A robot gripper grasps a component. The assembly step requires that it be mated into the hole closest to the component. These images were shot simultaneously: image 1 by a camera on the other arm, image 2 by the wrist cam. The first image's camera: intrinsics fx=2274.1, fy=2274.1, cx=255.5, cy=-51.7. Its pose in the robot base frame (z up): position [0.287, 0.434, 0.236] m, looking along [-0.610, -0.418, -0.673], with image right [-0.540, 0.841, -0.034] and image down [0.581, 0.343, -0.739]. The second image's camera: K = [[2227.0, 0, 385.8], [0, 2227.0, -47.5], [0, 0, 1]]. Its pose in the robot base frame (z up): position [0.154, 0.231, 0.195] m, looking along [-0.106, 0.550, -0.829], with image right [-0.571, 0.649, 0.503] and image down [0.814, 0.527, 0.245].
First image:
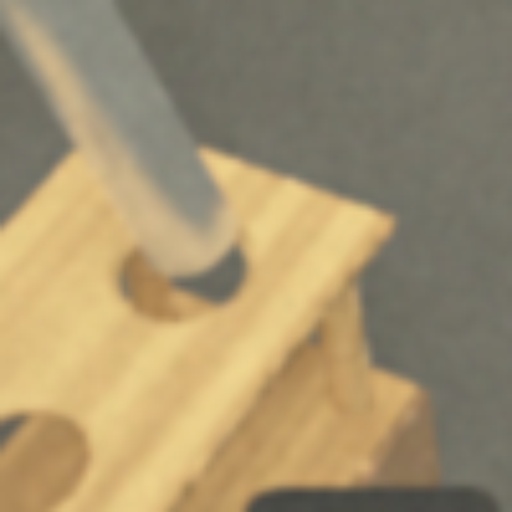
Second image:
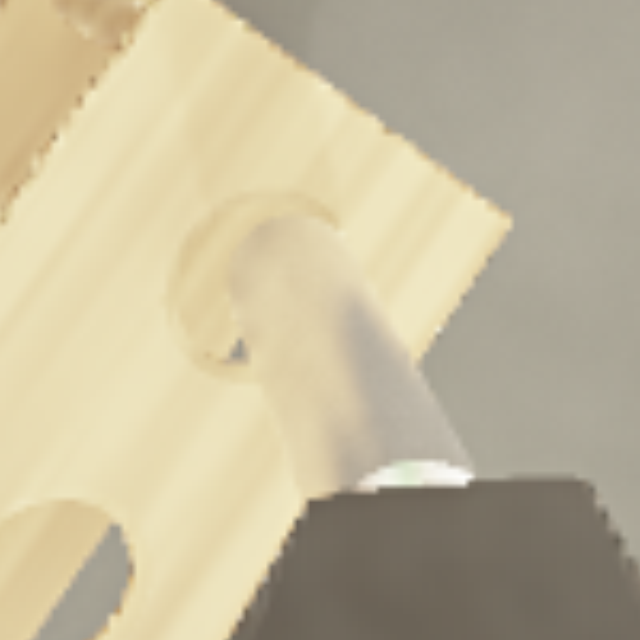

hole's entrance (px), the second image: [261, 286]
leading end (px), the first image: [195, 243]
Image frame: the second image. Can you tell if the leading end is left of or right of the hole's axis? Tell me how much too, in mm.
right, 1.8 mm
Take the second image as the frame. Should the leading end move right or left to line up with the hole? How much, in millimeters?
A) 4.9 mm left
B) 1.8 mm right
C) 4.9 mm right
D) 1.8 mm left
D
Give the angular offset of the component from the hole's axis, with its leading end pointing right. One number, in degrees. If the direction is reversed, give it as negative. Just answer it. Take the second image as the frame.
14
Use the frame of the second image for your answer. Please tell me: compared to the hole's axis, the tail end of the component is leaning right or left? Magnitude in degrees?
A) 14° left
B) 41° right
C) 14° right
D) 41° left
A
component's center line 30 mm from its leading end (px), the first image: [78, 50]
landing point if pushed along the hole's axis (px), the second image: [281, 267]
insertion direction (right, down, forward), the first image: [0.13, 0.77, 0.62]
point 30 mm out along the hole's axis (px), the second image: [423, 423]
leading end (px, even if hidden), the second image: [290, 274]
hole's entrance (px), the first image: [182, 266]
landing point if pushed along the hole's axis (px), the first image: [197, 255]
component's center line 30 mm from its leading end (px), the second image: [355, 419]
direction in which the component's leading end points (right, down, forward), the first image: [0.37, 0.72, 0.59]
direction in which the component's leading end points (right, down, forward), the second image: [-0.19, -0.19, 0.96]
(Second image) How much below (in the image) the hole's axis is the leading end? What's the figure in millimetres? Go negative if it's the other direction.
-1.4
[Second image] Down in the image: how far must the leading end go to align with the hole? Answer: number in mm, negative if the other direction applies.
1.4
